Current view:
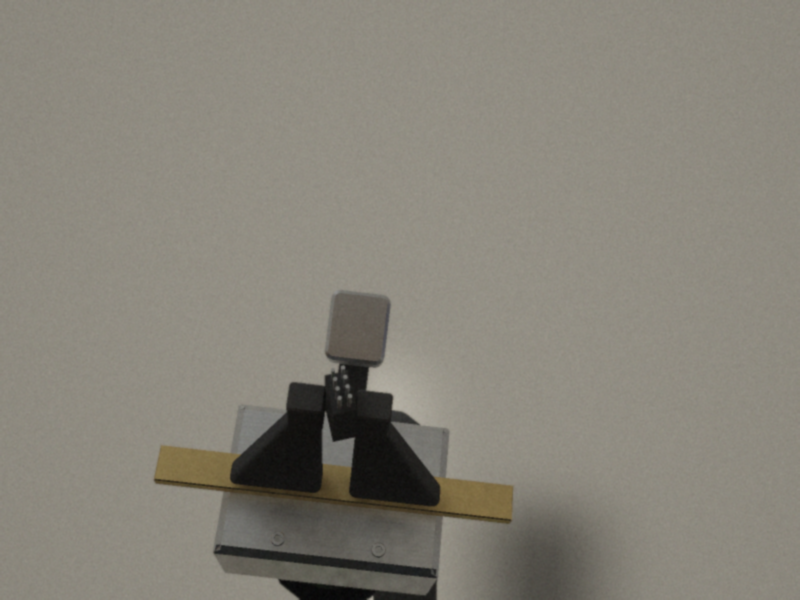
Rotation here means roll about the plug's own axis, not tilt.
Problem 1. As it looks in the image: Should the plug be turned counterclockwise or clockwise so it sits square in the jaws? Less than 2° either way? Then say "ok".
clockwise
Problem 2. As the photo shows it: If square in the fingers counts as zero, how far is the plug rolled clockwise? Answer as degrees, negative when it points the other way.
-19
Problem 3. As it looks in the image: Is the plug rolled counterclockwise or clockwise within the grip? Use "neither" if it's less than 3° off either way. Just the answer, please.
counterclockwise
